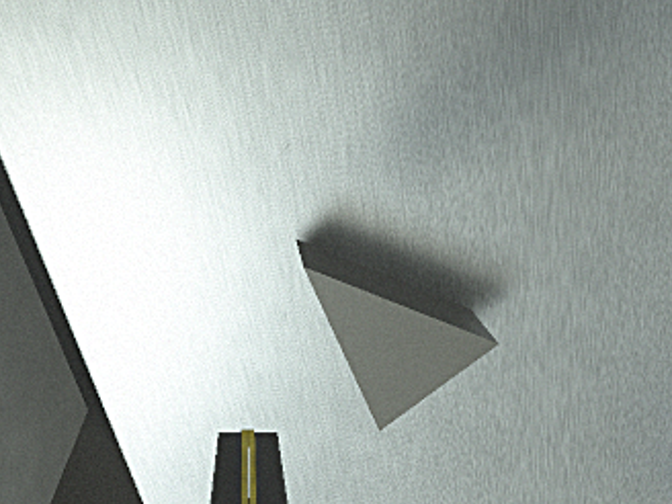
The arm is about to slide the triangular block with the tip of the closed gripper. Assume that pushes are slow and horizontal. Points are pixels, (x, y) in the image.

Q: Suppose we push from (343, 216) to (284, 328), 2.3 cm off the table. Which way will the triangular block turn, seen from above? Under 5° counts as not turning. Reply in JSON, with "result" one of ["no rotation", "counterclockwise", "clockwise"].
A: {"result": "counterclockwise"}
